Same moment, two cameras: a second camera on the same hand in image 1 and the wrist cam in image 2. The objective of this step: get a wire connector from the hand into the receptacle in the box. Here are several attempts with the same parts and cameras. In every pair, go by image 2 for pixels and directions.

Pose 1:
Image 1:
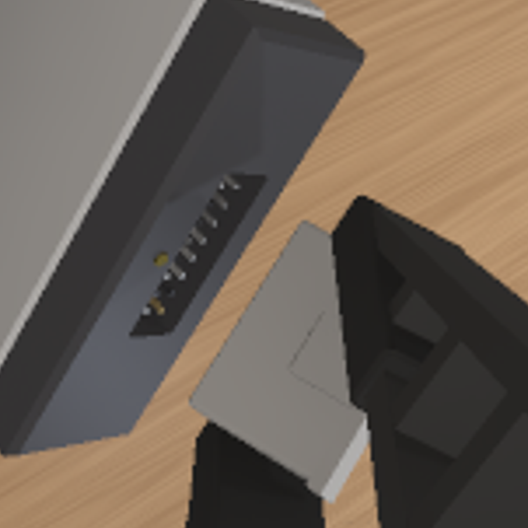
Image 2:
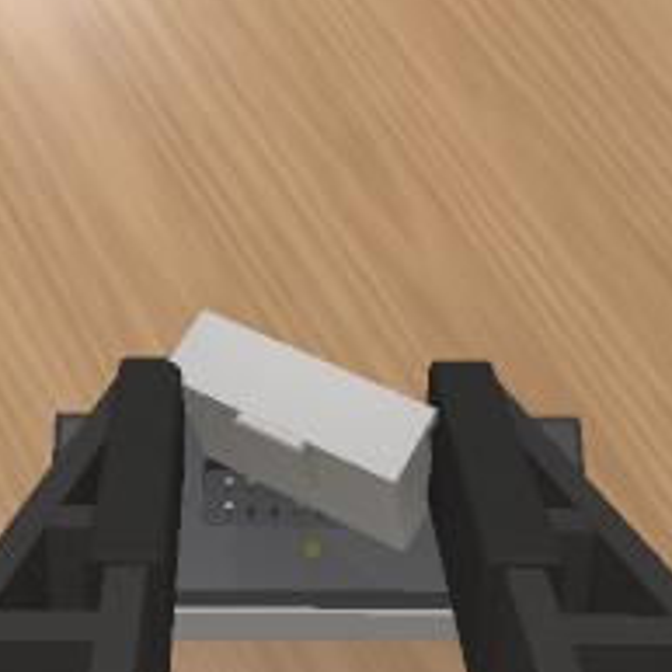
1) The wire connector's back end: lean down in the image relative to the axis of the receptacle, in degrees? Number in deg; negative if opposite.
-13
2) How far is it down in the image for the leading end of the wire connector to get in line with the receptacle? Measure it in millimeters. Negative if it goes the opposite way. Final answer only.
-0.1
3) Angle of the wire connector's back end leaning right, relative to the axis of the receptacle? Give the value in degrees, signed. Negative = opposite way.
-11
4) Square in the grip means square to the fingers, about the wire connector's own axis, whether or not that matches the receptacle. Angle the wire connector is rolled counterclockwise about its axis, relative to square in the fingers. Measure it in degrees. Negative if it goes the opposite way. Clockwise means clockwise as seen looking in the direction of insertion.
-31
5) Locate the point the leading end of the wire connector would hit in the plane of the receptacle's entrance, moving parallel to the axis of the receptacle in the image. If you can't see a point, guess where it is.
[312, 492]

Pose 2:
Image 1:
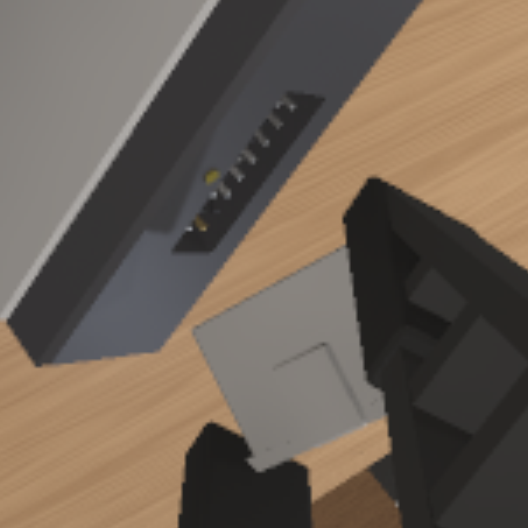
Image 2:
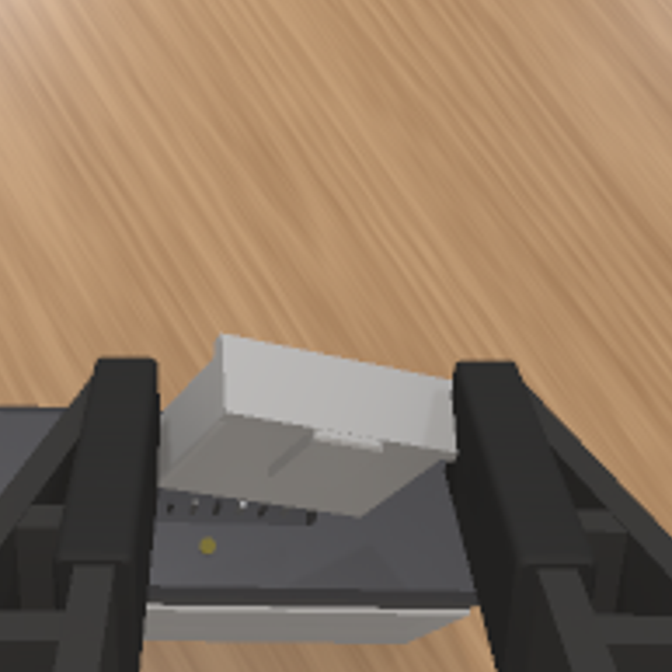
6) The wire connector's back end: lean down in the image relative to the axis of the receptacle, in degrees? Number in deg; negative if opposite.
-12
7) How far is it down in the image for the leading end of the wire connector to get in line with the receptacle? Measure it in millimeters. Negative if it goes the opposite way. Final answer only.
-0.5
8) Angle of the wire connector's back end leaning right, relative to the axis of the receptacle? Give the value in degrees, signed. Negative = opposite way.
21
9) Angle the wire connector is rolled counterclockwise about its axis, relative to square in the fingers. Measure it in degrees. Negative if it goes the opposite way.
4
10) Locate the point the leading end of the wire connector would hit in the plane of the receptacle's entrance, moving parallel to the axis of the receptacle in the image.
[248, 493]

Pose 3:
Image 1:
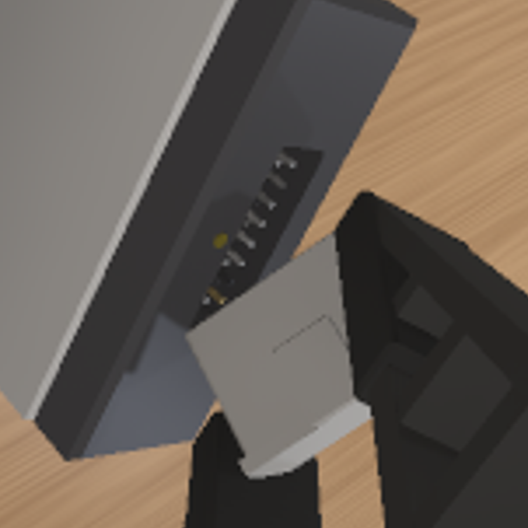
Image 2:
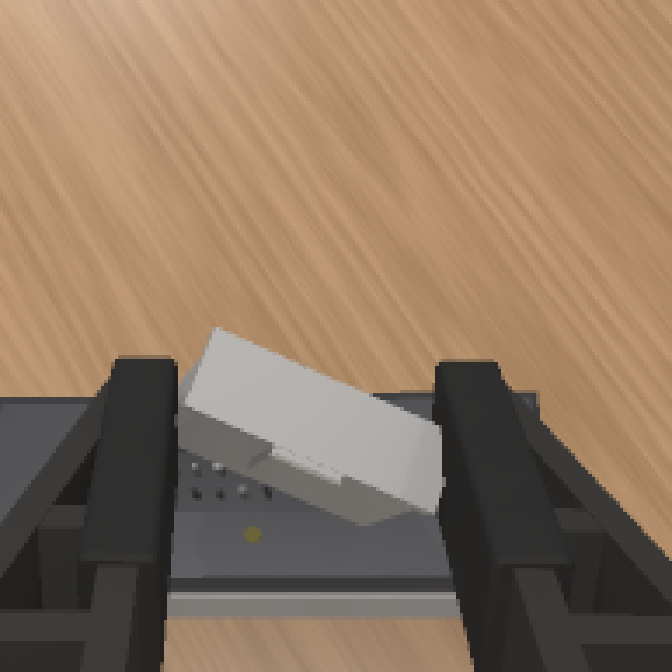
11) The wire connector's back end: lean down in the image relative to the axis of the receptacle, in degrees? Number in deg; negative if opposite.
1
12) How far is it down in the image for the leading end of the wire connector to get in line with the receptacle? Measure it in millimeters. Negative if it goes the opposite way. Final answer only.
2.0
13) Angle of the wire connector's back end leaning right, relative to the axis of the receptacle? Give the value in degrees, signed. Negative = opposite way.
19
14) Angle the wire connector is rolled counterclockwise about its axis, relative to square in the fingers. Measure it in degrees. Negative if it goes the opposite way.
-21
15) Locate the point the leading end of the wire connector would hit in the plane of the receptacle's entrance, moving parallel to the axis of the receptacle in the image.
[277, 458]

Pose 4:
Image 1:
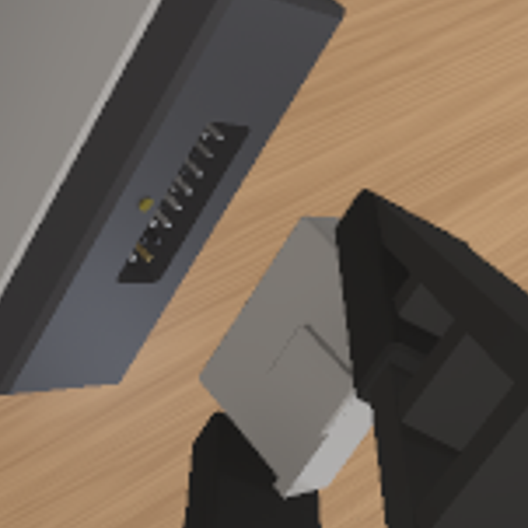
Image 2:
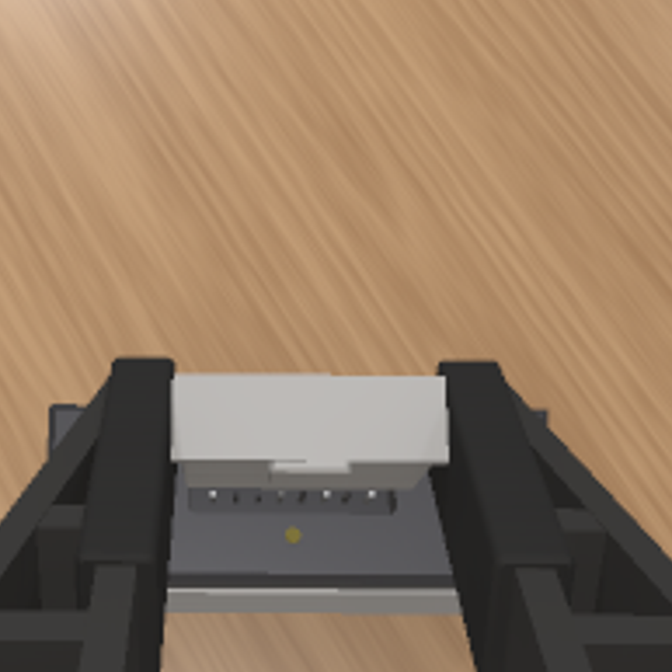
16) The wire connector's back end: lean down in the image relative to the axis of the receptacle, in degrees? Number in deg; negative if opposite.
0
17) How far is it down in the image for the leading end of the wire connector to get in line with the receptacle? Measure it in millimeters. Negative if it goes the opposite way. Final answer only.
0.0
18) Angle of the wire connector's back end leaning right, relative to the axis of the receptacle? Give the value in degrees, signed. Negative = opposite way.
0
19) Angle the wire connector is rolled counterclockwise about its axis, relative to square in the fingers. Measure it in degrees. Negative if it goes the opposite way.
0
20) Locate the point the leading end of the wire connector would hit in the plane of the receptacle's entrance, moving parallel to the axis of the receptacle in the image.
[292, 480]

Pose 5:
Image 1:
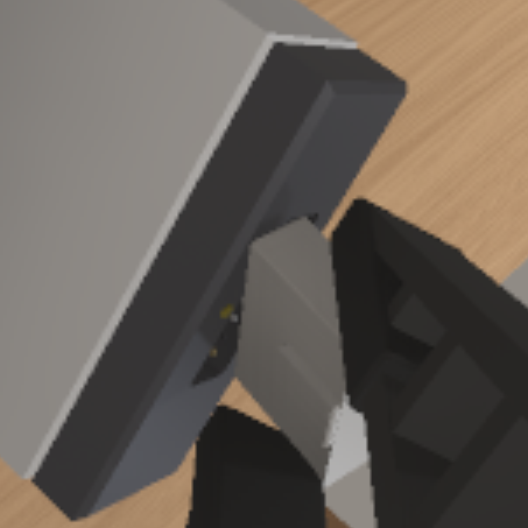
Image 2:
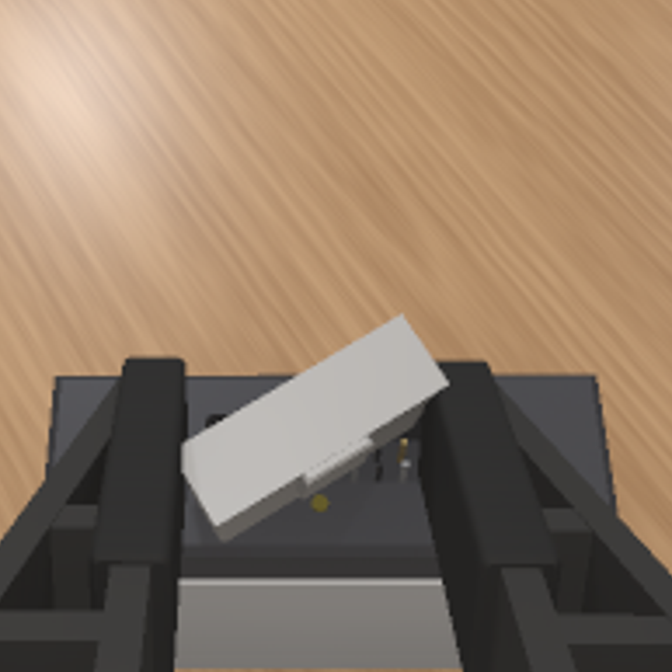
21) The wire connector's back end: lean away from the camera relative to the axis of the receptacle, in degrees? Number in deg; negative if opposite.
-12
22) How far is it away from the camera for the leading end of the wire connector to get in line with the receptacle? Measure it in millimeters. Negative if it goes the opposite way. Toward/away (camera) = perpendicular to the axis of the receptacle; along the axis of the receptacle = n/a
1.7
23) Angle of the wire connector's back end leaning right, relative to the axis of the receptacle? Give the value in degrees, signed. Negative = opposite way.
3
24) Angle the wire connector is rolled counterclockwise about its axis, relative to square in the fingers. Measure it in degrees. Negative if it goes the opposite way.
32
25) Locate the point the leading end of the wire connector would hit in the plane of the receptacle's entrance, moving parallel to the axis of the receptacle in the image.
[301, 459]

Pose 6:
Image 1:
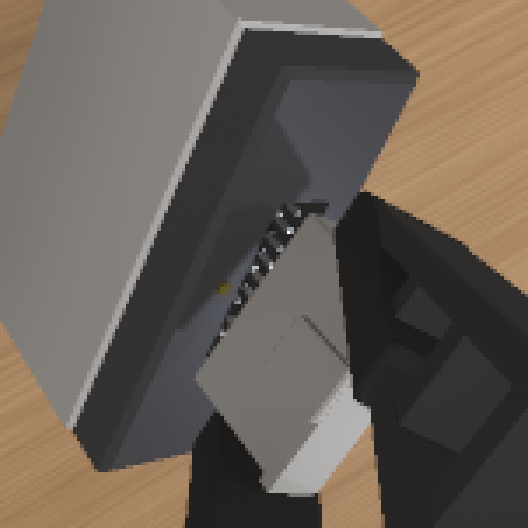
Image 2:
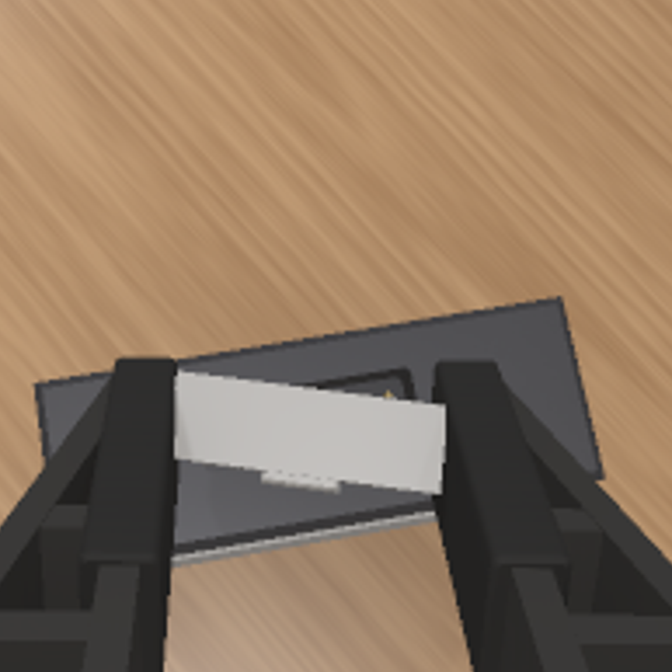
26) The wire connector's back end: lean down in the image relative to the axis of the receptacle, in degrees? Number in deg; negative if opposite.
4
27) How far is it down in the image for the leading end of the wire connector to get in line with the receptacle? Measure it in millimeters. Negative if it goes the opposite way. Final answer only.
-3.3
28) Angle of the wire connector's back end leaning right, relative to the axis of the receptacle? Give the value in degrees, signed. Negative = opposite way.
-4
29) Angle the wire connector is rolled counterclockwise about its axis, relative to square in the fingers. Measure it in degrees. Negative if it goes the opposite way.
-7
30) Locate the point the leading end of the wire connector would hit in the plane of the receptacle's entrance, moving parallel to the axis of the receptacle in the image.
[303, 446]
